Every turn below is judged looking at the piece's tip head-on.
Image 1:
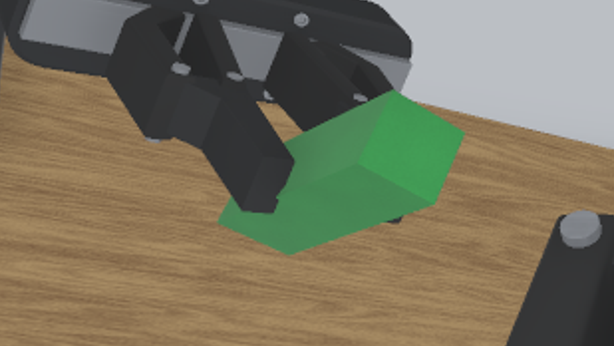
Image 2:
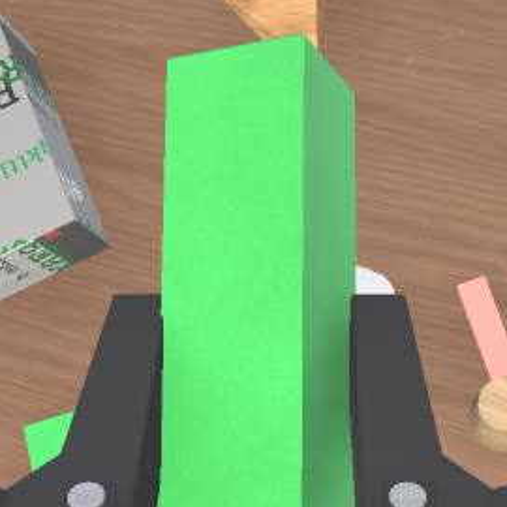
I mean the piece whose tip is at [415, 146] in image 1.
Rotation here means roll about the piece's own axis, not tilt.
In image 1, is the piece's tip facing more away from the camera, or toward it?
toward
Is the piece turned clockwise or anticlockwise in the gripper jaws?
clockwise
